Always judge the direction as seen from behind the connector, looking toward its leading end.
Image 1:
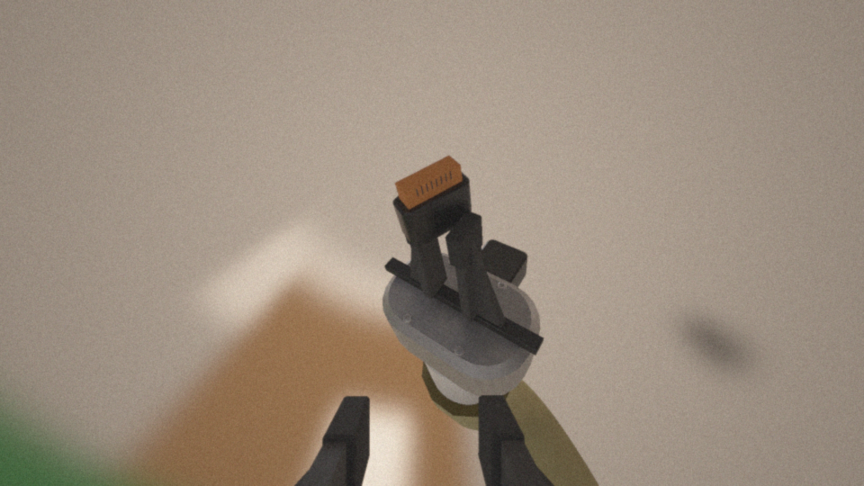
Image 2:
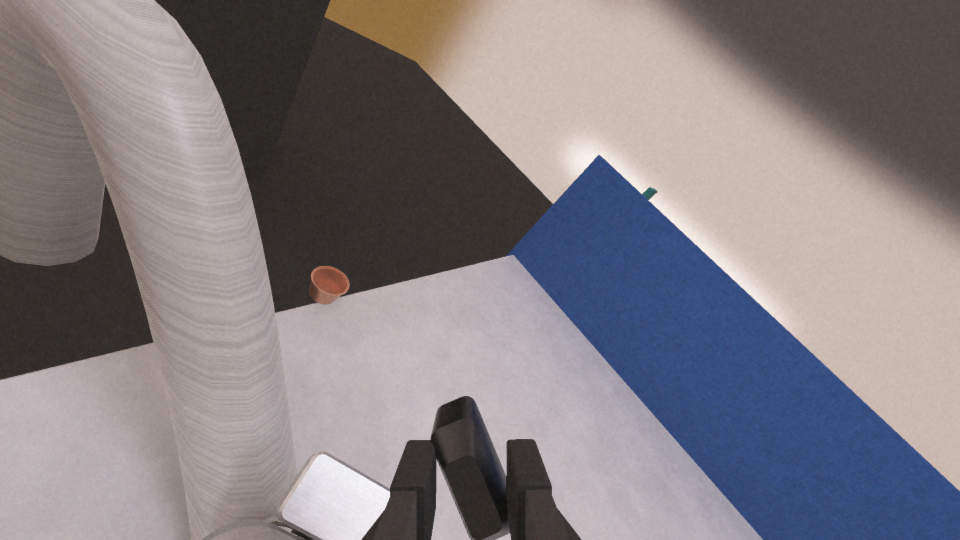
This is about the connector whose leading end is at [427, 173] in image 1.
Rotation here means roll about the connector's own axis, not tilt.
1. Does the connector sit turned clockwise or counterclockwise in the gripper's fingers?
counterclockwise
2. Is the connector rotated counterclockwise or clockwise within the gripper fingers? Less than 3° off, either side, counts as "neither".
counterclockwise
